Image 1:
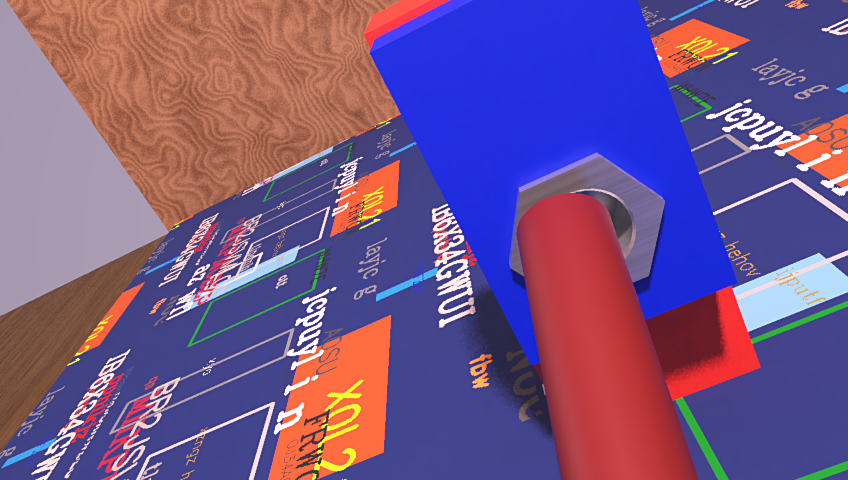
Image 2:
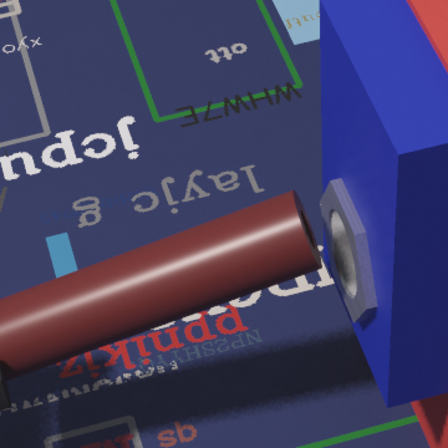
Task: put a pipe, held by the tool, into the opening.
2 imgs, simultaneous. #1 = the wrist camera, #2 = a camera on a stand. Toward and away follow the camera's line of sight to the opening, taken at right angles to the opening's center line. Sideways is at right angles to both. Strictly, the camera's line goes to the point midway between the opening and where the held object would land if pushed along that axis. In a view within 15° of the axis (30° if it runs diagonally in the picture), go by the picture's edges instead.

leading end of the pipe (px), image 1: (563, 229)
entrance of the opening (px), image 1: (586, 235)
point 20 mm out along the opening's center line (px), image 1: (603, 271)
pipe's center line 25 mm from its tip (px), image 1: (583, 306)
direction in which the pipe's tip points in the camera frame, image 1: [-0.03, -0.67, 0.74]
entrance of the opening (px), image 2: (342, 253)
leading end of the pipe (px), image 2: (307, 229)
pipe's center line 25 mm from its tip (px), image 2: (222, 260)
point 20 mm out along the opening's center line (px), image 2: (272, 270)
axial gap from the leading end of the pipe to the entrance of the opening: 8 mm
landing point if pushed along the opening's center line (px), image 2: (337, 222)
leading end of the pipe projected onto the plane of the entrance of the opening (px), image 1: (557, 216)
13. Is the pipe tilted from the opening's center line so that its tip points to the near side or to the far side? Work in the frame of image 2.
near side
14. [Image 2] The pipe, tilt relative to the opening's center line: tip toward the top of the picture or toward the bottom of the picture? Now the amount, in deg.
6.1° up
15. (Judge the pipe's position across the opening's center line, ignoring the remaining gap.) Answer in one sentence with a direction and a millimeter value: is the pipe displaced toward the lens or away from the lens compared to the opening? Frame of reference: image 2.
It is displaced 3 mm toward the lens.
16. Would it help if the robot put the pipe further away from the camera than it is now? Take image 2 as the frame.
Yes
